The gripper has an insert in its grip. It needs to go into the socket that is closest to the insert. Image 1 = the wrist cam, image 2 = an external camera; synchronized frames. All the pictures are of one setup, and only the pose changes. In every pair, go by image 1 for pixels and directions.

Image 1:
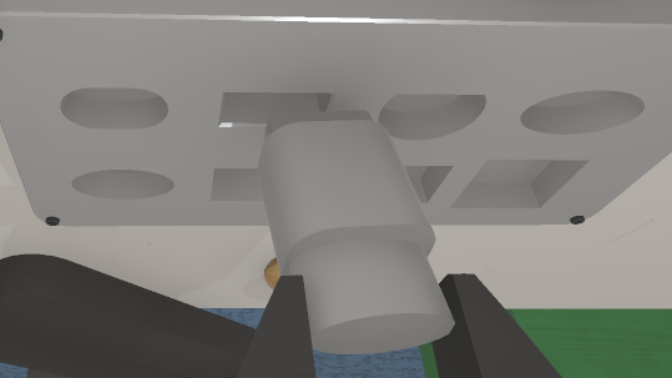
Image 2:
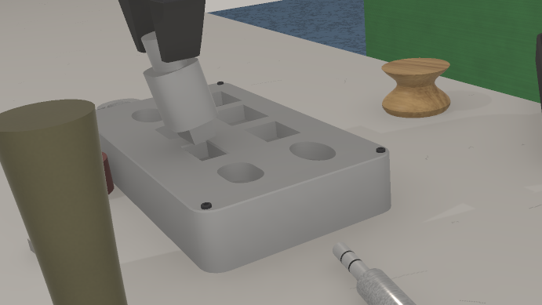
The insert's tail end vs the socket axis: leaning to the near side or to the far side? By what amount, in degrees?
9.4° to the near side
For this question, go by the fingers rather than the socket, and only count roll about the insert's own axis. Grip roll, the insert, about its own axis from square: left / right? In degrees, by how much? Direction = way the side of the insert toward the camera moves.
2.4° right
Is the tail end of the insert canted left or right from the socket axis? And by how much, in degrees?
7.1° right
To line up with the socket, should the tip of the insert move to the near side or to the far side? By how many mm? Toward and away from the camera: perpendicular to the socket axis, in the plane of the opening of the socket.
3.2 mm to the near side
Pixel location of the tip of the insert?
x=313, y=128
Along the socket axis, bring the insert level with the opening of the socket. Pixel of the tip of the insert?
x=310, y=113

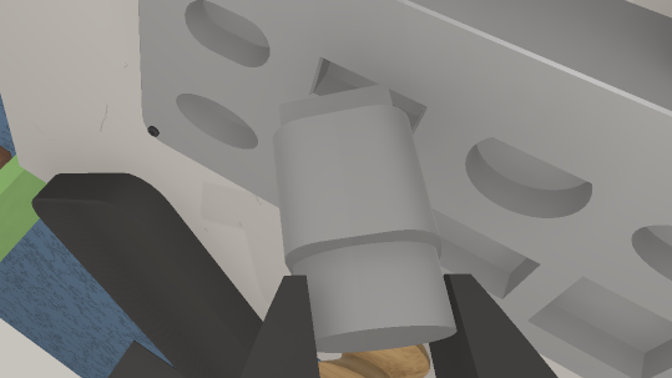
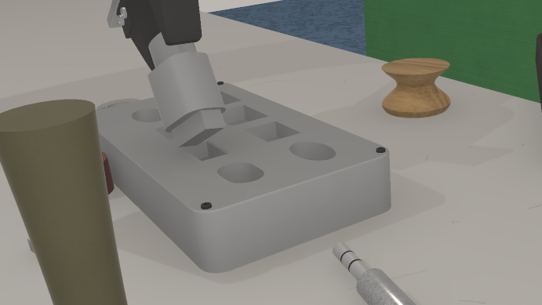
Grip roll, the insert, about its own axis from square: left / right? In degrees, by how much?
19.9° left
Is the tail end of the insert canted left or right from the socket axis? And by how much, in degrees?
33.5° right
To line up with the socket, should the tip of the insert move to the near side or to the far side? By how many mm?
1.9 mm to the far side
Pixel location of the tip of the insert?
x=335, y=107
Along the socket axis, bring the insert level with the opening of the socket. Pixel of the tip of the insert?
x=349, y=85

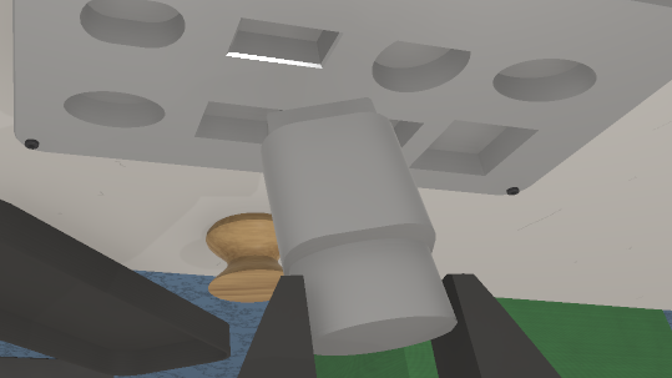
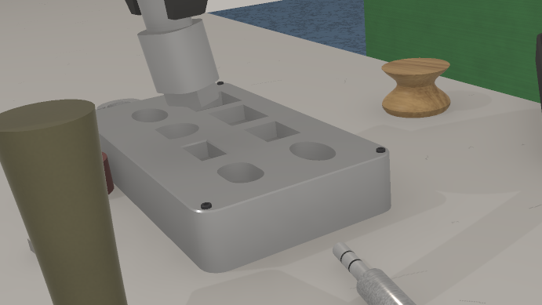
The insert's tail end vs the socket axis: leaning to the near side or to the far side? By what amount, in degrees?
5.8° to the near side
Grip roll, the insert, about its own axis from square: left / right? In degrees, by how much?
9.4° left
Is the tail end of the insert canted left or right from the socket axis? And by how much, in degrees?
5.7° right
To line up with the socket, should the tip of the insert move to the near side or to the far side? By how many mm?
3.3 mm to the near side
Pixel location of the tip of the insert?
x=317, y=120
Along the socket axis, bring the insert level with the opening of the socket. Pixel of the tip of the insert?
x=306, y=49

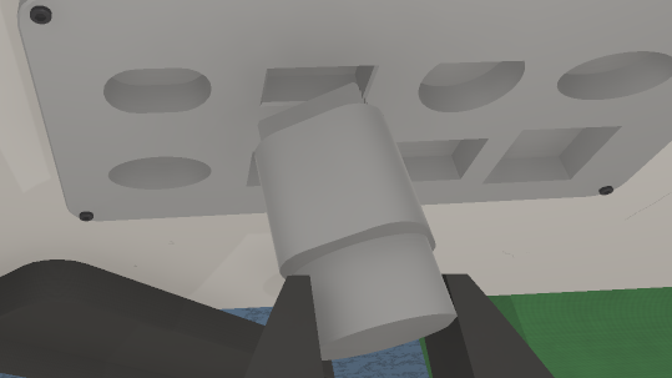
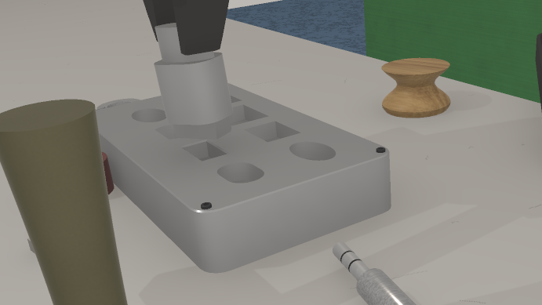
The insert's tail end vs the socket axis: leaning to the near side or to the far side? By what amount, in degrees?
0.7° to the near side
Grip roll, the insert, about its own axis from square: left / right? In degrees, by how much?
30.1° left
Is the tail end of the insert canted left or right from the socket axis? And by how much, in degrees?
3.3° right
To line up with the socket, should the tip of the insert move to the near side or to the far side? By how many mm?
0.8 mm to the far side
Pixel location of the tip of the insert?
x=313, y=114
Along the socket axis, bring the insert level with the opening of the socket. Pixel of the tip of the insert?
x=307, y=86
